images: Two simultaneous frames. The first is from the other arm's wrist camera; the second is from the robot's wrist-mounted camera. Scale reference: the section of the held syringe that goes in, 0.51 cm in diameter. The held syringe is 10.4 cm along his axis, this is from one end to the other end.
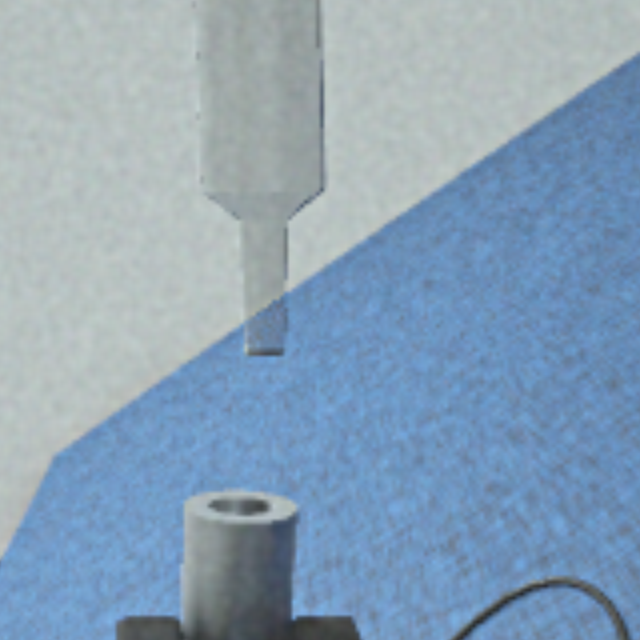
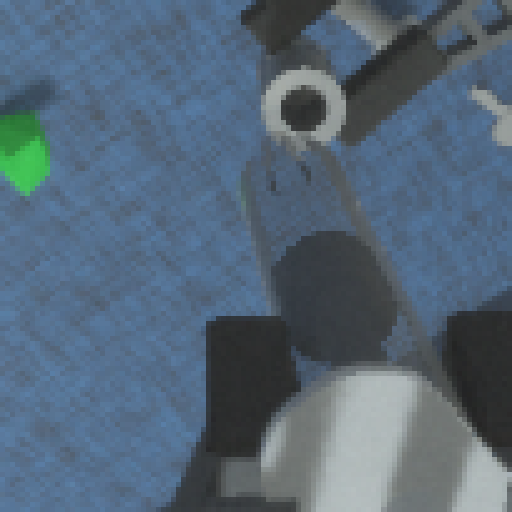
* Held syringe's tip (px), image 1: (264, 352)
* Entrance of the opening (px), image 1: (240, 505)
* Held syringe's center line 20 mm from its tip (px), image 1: (261, 156)
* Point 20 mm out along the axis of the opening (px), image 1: (246, 309)
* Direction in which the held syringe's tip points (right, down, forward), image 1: [0.04, 0.95, 0.31]
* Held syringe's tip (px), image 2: (277, 145)
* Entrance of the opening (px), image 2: (304, 109)
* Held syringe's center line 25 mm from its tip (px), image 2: (301, 210)
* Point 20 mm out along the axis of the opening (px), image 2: (315, 152)
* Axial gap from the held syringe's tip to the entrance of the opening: 15.2 mm
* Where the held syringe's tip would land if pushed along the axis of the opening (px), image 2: (271, 113)
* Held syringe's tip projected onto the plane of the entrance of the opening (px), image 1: (260, 495)
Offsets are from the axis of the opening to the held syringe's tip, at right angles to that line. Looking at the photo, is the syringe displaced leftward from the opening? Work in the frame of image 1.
No
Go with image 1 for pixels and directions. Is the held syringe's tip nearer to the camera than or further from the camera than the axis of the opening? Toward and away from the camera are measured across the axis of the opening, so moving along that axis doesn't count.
Further
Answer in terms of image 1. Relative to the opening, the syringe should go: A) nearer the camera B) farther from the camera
A
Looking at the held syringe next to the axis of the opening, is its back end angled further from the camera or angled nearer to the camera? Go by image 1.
Nearer
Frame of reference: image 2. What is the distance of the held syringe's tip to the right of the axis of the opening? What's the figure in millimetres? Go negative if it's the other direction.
-4.5
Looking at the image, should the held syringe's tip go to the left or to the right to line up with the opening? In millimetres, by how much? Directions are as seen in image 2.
4.5 mm right
